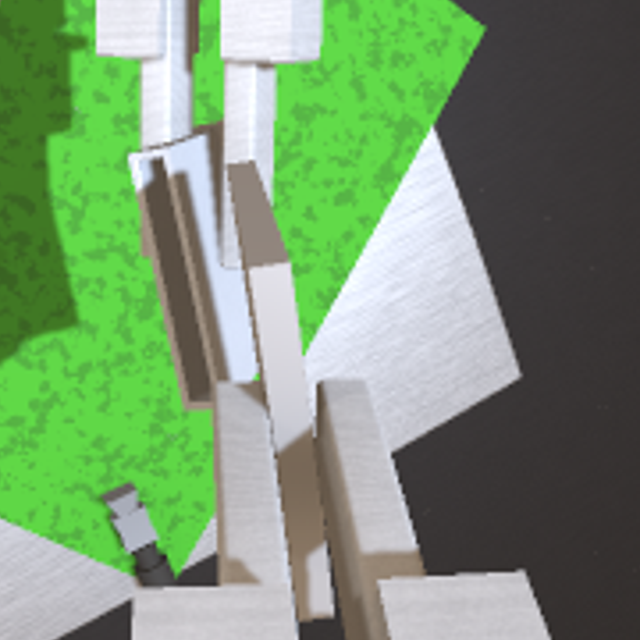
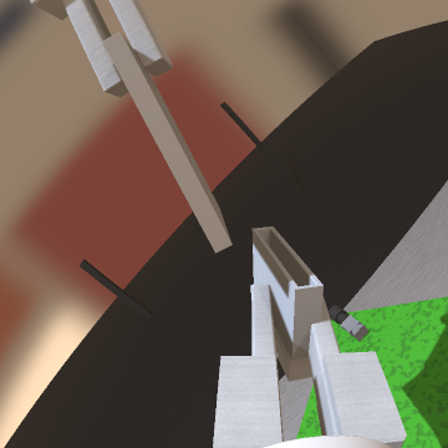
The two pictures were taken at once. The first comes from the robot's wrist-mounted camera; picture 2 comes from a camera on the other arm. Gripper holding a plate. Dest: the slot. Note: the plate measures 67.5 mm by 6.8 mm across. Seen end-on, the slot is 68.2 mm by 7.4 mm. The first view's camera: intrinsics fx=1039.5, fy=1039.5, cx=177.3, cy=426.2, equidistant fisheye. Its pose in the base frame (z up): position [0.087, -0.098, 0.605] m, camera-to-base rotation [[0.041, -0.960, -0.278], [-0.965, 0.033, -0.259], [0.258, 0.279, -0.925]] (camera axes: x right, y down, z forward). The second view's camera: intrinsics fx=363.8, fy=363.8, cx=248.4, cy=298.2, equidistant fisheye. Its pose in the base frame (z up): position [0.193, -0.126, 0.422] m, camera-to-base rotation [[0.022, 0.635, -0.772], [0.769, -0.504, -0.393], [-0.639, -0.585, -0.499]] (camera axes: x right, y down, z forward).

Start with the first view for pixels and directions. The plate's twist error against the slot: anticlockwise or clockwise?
The twist error is clockwise.

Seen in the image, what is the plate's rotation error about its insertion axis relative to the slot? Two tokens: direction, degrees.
clockwise 3.3

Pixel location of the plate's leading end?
(260, 297)

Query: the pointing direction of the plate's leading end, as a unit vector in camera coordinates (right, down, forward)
[0.01, -0.43, 0.90]

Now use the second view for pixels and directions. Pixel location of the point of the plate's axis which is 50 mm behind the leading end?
(165, 126)

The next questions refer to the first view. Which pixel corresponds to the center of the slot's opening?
(176, 283)

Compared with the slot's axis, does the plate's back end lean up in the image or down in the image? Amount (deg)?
Down, 0.5 deg

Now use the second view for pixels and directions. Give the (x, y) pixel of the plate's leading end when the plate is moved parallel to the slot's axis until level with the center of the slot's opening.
(220, 257)

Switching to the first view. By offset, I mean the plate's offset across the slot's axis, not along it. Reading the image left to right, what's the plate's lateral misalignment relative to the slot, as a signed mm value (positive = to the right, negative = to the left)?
+29.0 mm

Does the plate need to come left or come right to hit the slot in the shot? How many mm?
Left, 29.0 mm

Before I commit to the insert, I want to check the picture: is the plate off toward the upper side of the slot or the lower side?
It's off toward the upper side in the picture.

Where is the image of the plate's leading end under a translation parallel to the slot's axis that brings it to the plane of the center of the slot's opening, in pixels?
(280, 280)

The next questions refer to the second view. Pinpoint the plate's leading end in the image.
(218, 226)

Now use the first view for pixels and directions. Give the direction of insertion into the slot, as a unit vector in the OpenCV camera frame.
[0.40, -0.38, 0.83]

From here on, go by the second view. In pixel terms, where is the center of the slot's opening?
(281, 251)

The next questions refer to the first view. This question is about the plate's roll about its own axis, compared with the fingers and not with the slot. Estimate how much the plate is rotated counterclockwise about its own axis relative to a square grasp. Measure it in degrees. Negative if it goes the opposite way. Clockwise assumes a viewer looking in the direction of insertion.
+7.5

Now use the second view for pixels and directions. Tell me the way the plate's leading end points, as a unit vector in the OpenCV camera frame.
[0.42, 0.79, 0.45]

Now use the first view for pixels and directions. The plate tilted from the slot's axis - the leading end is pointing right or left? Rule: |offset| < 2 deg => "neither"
Left

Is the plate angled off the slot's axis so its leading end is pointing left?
Yes

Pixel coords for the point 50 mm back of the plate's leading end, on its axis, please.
(278, 375)

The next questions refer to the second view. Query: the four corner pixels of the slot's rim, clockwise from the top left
(257, 229), (270, 228), (316, 283), (298, 286)

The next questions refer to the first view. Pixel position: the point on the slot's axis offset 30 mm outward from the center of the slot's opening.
(127, 316)

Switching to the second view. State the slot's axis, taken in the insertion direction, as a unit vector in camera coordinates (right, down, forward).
[0.03, 0.86, 0.51]

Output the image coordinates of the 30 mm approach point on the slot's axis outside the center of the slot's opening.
(282, 190)

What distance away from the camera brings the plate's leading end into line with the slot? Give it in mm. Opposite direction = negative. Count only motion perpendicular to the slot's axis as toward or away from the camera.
+4.2

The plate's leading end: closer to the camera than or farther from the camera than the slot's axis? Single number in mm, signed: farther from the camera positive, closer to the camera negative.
-4.2
